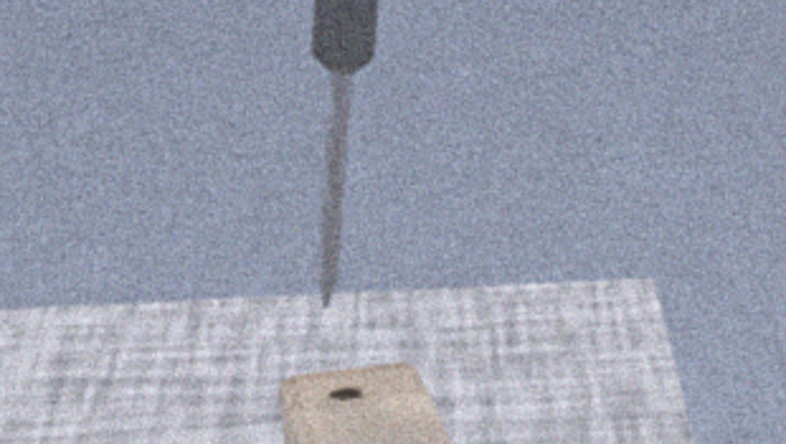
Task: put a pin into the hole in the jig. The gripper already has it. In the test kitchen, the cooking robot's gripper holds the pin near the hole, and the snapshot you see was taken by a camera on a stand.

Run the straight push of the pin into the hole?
No. Tilt the pin's back end 7.2 degrees to the left and 5.0 degrees further from the camera, pivoting on its bottom. Move the pin 2.0 mm to the right and 1.5 mm nearer to the camera. Then guide it straight in.
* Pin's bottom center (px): (325, 308)
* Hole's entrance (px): (345, 392)
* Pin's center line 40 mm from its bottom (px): (344, 29)
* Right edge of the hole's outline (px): (362, 391)
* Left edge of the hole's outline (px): (329, 393)
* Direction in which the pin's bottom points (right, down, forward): [-0.11, 0.88, 0.46]
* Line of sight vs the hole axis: 66.7 degrees
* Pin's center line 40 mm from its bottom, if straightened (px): (304, 20)
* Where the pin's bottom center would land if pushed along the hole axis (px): (331, 389)
